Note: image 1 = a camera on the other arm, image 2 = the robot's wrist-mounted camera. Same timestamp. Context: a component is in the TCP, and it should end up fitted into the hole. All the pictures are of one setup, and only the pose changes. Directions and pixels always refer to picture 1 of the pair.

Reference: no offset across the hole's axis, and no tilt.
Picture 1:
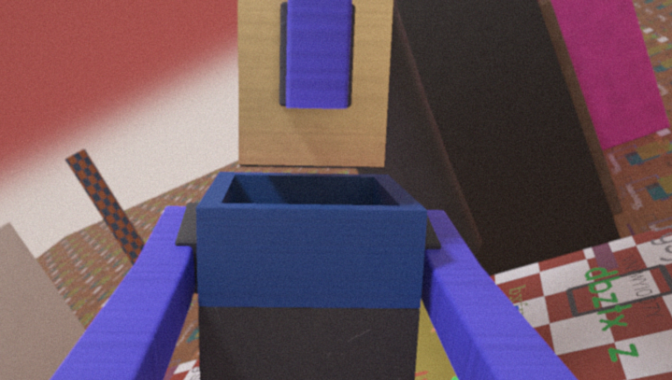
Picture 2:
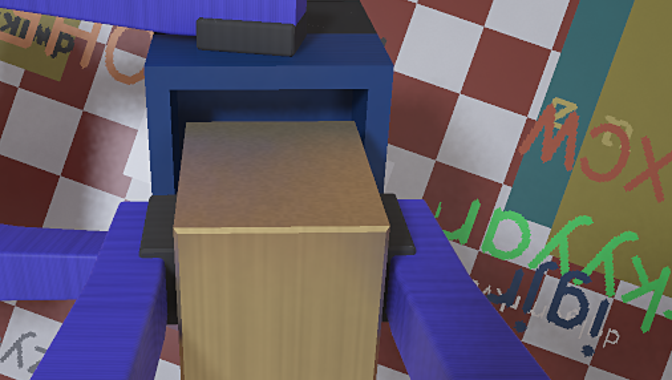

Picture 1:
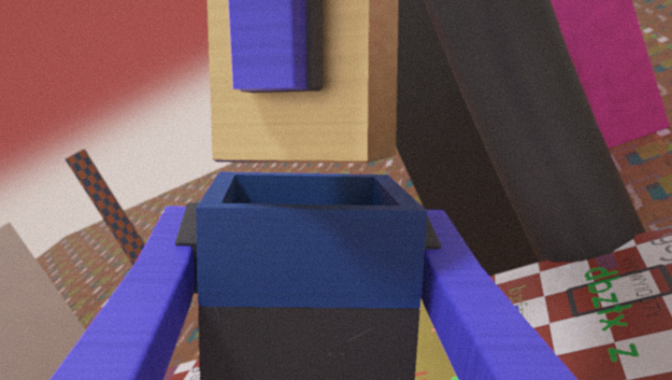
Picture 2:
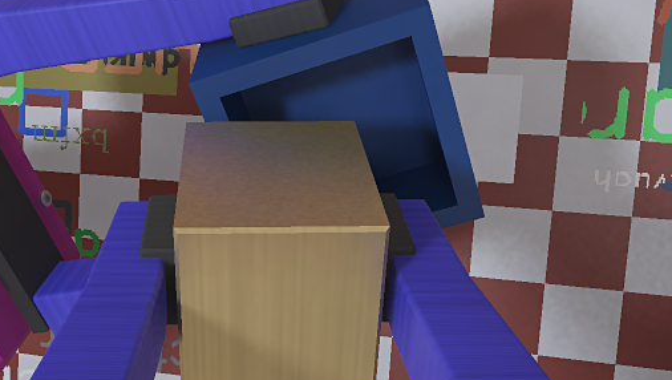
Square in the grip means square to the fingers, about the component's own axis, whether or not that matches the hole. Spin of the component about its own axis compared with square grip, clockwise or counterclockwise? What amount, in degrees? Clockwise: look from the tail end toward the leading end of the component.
0.0°
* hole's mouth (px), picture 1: [307, 188]
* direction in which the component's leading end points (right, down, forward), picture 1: [0.01, 0.99, 0.15]

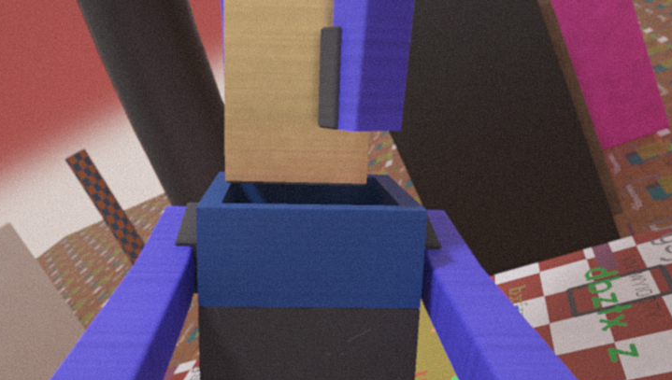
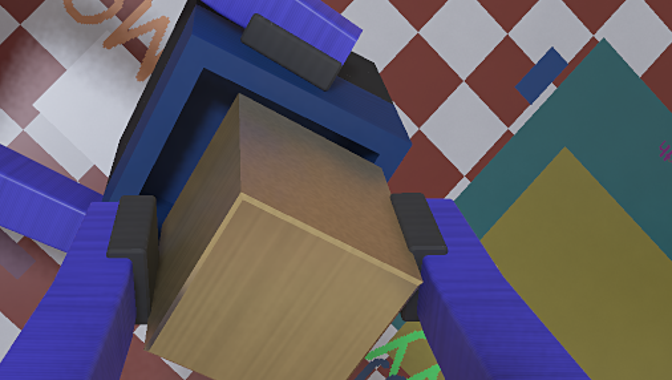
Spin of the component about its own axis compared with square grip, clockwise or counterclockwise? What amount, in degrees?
29.3° clockwise
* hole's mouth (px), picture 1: [307, 188]
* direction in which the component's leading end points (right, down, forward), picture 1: [-0.02, 0.97, 0.24]
